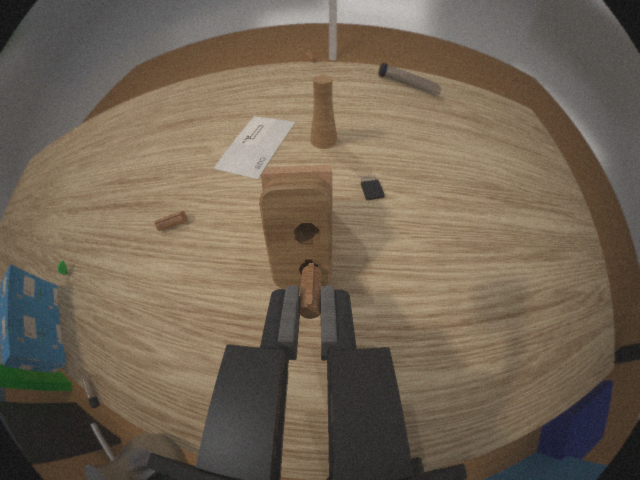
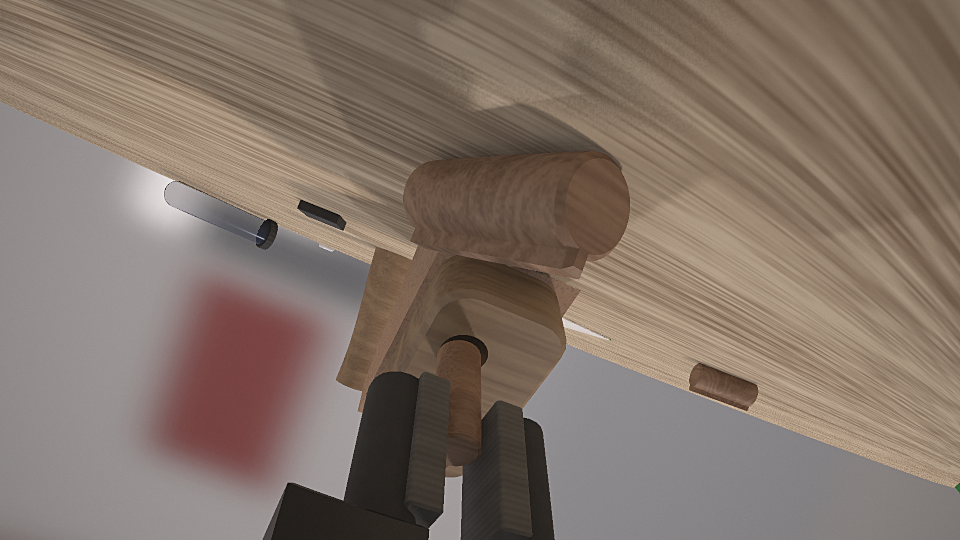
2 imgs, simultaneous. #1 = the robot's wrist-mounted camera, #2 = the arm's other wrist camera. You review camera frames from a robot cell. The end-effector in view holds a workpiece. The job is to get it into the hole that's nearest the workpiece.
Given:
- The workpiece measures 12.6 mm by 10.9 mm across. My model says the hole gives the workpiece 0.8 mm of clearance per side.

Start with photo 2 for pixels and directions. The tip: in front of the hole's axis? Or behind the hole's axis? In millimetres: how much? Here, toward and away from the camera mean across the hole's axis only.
In front, 0.8 mm

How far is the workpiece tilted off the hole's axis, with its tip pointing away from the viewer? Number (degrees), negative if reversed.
-0.2

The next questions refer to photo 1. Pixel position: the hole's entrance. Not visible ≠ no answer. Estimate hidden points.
[309, 270]

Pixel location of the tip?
[311, 272]

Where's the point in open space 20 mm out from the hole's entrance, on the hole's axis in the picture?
[308, 294]

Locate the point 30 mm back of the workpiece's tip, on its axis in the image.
[309, 310]

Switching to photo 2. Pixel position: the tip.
[459, 355]

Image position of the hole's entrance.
[463, 354]

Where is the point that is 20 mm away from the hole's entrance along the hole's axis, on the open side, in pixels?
[461, 410]

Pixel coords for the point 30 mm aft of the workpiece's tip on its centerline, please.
[455, 447]

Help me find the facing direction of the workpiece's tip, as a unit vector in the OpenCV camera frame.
[0.00, -0.52, 0.86]

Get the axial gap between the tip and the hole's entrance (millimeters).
1.5 mm

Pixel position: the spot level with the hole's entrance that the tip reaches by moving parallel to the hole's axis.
[459, 351]

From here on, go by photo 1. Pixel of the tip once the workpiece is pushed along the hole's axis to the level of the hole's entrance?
[311, 270]

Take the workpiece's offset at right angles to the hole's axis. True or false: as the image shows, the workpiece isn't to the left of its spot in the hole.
True

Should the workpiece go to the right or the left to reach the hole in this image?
The left
